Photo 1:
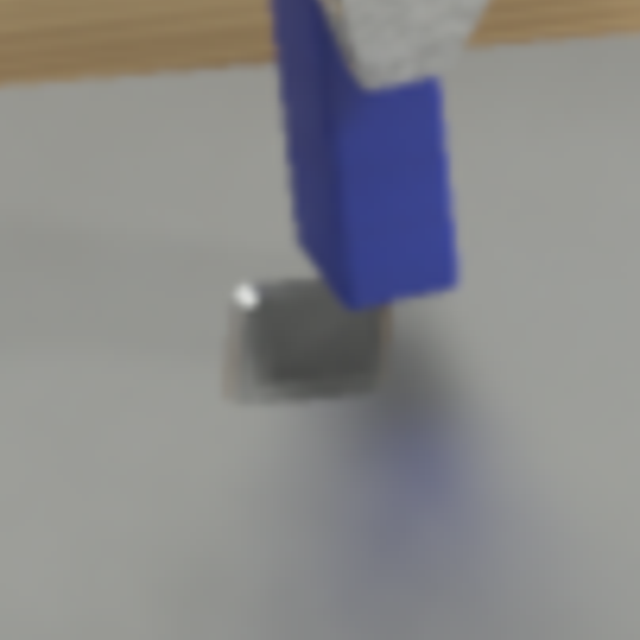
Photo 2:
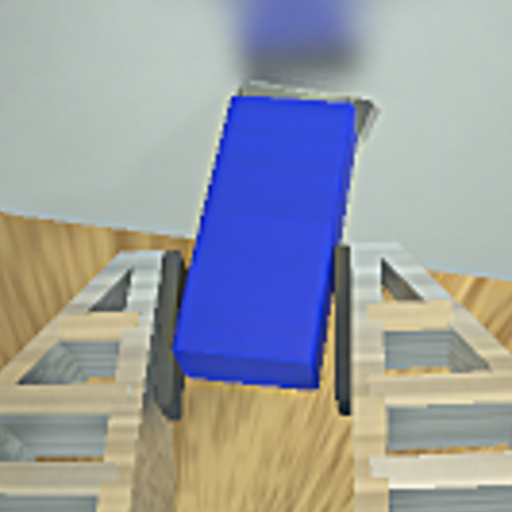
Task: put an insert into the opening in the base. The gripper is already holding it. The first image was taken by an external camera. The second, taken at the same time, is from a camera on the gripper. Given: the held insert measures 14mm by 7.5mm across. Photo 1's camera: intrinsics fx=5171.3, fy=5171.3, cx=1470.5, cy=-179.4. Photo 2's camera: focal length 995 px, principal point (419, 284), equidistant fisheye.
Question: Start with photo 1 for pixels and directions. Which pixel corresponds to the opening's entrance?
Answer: (308, 337)

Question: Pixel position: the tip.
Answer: (377, 266)

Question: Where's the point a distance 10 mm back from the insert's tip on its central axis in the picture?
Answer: (362, 117)

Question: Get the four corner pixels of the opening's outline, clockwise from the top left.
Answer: (243, 289), (381, 276), (376, 388), (232, 402)

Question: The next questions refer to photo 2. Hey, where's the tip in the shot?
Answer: (294, 117)

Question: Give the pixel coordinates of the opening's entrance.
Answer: (303, 116)

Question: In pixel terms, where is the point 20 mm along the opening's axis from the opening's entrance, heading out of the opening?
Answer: (294, 266)

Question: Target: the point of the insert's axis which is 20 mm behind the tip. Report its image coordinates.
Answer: (264, 273)

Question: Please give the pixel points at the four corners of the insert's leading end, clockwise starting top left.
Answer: (229, 92), (355, 101), (358, 142), (238, 133)

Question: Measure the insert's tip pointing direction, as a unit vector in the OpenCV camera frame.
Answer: [0.09, -0.88, 0.47]

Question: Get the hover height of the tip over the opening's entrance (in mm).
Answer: 4

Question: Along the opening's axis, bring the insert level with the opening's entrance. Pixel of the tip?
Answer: (297, 91)

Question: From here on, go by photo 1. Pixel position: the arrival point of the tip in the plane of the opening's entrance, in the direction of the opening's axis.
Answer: (383, 318)

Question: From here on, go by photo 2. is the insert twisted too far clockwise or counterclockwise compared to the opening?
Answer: counterclockwise

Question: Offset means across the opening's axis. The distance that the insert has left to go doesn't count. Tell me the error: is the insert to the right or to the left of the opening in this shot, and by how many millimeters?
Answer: To the left, 1 millimeter

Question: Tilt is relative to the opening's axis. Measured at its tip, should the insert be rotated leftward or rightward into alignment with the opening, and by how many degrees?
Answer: Leftward, 5.9°

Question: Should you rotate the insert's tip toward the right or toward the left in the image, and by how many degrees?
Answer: Toward the left, 5.9°

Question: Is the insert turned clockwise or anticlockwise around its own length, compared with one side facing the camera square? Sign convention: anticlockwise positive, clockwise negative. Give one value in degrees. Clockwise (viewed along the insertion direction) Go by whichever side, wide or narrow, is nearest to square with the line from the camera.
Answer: 12.1

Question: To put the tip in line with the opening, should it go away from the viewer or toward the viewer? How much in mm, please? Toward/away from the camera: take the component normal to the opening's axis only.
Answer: 5 mm away

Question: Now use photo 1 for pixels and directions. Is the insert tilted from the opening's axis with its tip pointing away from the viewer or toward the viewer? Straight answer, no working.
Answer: toward

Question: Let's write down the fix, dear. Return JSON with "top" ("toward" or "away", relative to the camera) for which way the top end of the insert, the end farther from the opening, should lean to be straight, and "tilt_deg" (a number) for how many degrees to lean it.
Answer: {"top": "toward", "tilt_deg": 6.0}

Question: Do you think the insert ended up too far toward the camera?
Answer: No

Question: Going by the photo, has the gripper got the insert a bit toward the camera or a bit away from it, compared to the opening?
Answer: A bit away from the camera, 1 mm.
